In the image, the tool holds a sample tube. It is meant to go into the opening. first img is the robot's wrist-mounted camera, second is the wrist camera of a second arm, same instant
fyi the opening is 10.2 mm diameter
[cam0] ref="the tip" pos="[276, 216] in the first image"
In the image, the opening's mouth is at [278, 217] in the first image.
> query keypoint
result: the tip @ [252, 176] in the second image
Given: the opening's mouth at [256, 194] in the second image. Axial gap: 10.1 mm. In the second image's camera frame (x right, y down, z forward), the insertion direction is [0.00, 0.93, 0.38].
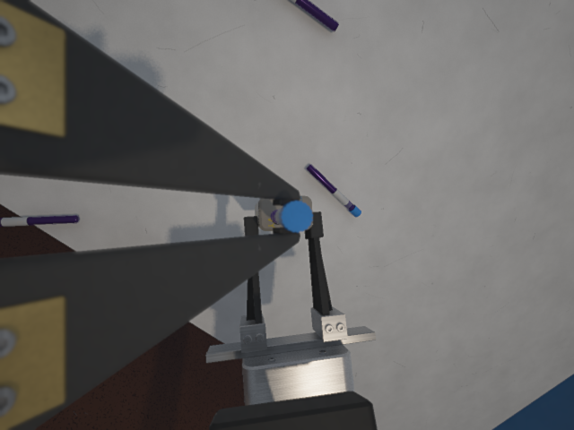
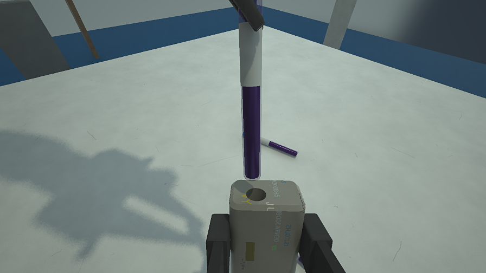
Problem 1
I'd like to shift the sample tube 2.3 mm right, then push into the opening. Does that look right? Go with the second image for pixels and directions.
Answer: Yes. It's already straight, so go ahead.
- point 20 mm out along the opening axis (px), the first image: [282, 217]
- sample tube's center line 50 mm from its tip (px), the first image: [285, 216]
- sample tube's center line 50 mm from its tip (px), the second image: [250, 68]
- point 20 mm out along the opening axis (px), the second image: [257, 159]
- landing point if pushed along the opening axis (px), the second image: [251, 193]
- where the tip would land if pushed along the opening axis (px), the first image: [275, 216]
